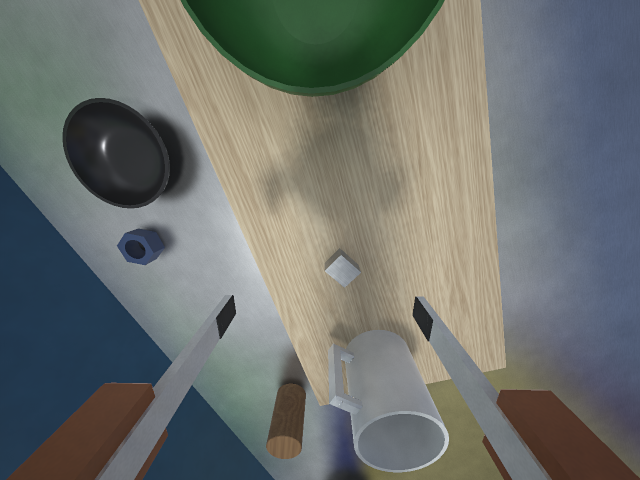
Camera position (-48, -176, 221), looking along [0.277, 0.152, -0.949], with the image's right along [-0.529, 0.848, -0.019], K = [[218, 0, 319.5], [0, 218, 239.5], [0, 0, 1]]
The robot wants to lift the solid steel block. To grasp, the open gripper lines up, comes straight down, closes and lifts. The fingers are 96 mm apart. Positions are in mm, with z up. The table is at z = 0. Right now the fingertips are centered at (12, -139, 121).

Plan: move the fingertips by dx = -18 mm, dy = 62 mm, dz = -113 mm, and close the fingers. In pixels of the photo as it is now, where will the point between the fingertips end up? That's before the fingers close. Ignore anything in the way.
(383, 255)

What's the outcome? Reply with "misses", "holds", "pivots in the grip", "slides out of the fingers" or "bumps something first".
bumps something first

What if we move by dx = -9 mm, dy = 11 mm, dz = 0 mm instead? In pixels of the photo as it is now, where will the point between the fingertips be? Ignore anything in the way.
(349, 301)

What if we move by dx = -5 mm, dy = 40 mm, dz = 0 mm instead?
(388, 331)

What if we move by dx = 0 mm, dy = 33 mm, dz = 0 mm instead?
(373, 332)

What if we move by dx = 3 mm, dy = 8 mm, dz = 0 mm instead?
(333, 314)
